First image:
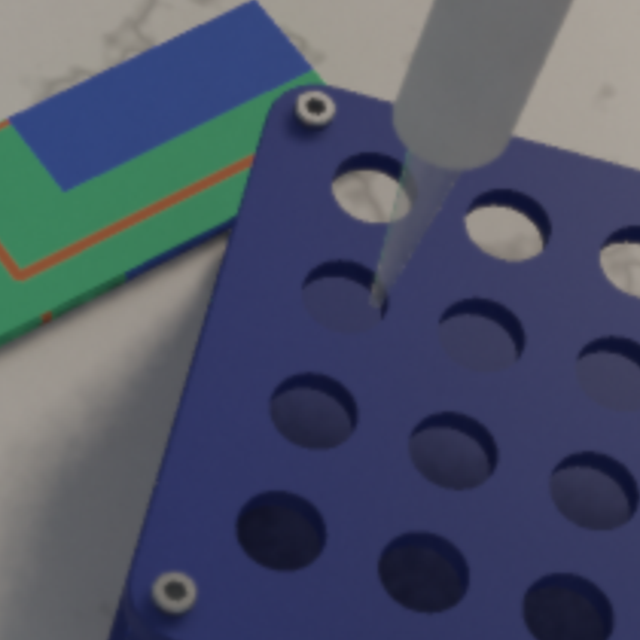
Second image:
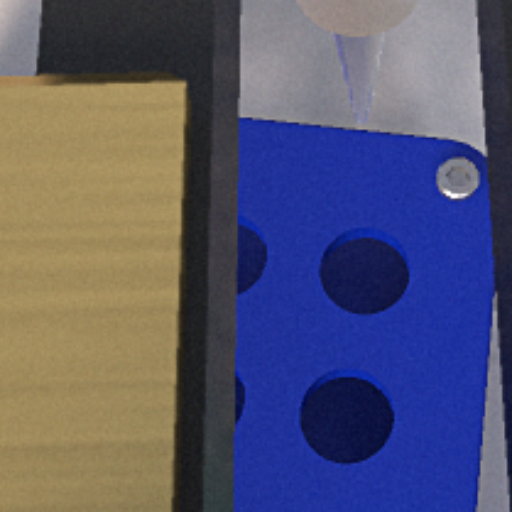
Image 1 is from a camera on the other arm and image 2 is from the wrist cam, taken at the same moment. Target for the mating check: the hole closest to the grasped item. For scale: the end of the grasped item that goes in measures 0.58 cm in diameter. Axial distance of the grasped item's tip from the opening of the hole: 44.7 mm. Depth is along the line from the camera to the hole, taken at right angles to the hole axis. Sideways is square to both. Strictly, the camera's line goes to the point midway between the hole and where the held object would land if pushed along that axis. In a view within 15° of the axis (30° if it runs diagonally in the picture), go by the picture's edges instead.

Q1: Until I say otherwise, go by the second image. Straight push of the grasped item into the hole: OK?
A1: Yes. It's lined up and straight, so push it straight in.
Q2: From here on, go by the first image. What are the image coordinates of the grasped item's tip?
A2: (375, 302)
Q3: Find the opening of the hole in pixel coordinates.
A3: (281, 530)
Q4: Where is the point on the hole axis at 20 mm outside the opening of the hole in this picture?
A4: (319, 440)
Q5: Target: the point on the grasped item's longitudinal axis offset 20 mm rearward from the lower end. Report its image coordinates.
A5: (429, 173)
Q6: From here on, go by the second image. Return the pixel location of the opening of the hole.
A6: (364, 270)
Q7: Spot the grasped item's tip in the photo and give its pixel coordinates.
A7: (361, 118)
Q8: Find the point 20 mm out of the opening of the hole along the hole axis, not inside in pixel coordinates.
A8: (363, 208)
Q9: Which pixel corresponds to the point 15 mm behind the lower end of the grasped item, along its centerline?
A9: (359, 46)
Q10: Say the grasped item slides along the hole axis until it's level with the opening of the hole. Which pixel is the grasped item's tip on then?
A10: (365, 276)
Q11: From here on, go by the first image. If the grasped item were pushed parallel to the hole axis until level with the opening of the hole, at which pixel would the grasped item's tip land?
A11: (280, 525)
